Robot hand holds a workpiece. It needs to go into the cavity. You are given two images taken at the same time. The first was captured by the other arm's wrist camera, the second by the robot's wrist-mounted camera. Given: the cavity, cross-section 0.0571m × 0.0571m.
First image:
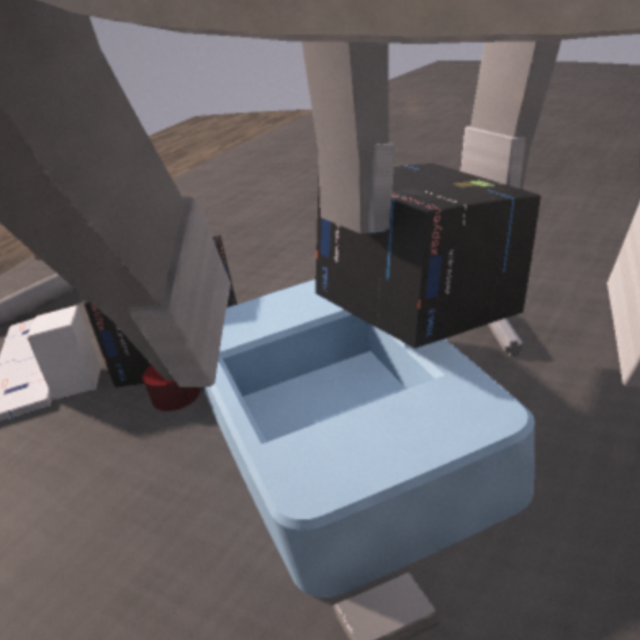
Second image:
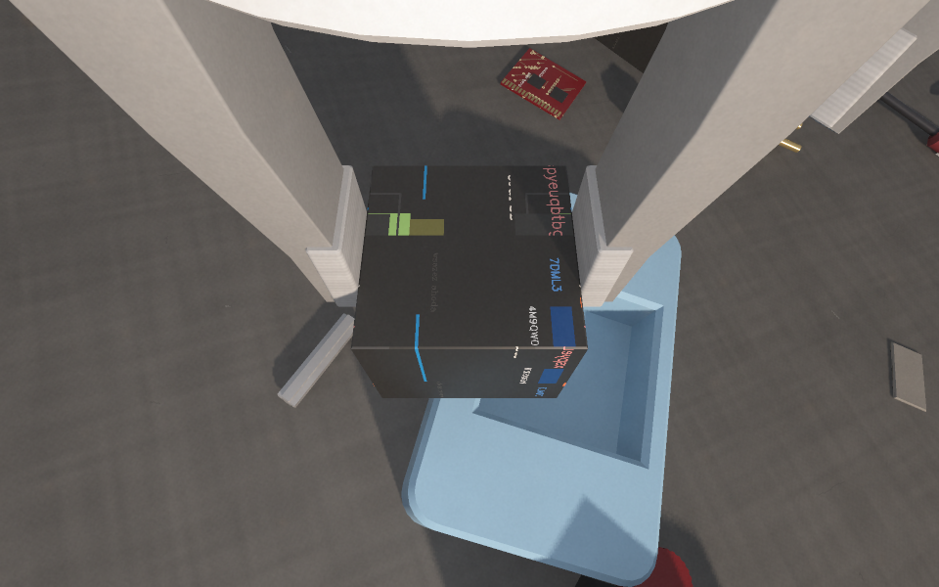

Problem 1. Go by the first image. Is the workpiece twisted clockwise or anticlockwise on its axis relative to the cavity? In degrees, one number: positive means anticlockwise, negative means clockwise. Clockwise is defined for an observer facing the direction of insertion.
15
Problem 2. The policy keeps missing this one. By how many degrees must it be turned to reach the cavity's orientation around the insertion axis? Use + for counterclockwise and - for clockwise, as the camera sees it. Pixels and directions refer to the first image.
-15°
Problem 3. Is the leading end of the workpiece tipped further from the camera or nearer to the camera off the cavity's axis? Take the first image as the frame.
Nearer
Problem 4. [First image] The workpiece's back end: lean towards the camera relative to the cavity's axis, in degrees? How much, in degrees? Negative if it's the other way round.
-4
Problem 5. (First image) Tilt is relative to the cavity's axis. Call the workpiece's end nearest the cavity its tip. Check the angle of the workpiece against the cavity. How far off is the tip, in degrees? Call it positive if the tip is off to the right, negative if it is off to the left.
-11°
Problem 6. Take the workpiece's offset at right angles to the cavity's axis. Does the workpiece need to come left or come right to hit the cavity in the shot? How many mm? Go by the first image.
Left, 37 mm
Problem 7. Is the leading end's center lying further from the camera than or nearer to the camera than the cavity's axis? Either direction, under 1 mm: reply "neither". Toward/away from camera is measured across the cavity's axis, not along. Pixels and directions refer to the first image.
Further
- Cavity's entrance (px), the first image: (320, 363)
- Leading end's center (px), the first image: (419, 303)
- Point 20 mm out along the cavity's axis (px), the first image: (309, 311)
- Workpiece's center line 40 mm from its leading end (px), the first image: (429, 193)
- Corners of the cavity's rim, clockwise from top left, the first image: (221, 354), (363, 306), (435, 374), (265, 438)
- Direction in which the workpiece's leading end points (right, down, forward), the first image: [-0.08, 0.88, 0.47]
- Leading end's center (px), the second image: (469, 318)
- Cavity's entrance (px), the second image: (576, 354)
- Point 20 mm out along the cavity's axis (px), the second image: (601, 336)
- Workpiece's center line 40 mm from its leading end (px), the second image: (469, 254)
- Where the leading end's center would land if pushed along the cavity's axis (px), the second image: (464, 326)
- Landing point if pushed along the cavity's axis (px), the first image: (421, 322)
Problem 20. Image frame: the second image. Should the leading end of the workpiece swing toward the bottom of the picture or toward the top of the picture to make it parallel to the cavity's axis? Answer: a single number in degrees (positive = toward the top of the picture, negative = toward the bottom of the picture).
3
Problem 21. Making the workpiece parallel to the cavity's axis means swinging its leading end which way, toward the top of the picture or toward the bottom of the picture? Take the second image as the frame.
Up
